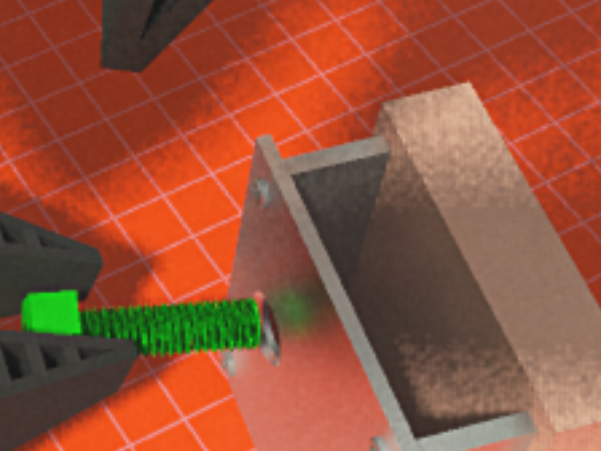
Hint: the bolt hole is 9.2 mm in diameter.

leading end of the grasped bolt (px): (255, 323)
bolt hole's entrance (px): (266, 329)
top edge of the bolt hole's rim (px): (258, 299)
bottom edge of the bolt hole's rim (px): (273, 359)
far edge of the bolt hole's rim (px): (257, 331)
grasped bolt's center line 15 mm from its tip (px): (154, 330)
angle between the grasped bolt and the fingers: 18 deg
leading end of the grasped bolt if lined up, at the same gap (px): (252, 332)
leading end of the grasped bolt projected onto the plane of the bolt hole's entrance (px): (268, 320)

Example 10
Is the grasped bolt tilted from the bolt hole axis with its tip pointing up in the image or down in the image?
down

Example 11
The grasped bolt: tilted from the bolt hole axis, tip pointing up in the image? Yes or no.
no

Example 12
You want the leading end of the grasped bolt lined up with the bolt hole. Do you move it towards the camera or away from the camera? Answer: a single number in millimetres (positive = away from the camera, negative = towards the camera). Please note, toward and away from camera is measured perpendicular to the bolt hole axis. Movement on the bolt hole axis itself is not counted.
+2.4
